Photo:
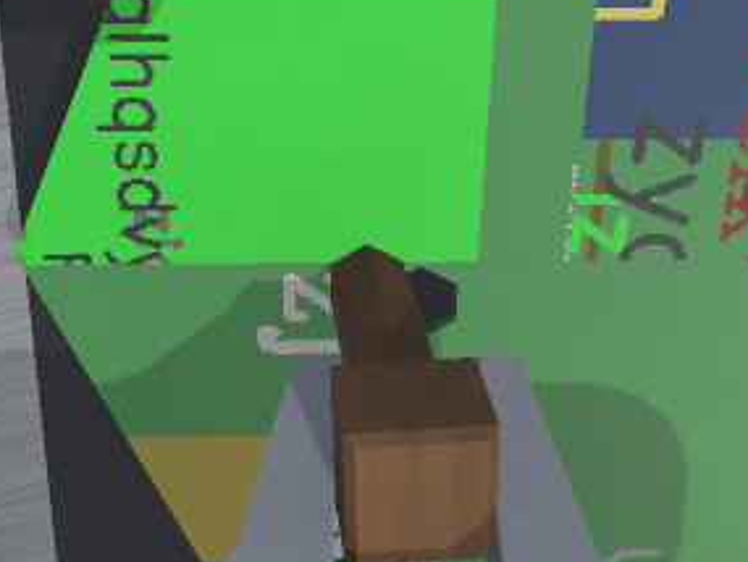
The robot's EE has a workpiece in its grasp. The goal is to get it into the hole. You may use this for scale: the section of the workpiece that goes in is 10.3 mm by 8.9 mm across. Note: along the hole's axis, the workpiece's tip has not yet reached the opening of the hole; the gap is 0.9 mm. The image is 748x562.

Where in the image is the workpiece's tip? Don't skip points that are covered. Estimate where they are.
[366, 282]

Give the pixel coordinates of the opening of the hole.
[418, 303]

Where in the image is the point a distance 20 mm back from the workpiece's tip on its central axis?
[386, 359]

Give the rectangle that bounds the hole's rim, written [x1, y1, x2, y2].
[380, 268, 457, 337]

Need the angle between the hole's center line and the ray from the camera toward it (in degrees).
34

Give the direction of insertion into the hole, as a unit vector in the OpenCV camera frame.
[-0.05, -0.51, 0.86]

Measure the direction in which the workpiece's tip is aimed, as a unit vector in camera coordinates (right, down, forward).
[-0.10, -0.37, 0.92]

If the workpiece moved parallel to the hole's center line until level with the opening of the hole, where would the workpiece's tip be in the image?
[366, 278]

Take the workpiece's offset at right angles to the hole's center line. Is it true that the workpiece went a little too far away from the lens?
No

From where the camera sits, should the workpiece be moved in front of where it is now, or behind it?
behind

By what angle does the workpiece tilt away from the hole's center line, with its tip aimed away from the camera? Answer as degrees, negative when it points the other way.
8

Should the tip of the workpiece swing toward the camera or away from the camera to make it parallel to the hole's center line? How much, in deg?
8 degrees toward

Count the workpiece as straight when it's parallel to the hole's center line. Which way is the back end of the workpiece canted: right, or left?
It's canted right.

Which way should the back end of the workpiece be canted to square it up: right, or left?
It should be canted left.

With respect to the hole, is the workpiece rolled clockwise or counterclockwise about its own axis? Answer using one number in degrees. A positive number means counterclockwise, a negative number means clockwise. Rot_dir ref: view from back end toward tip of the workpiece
1
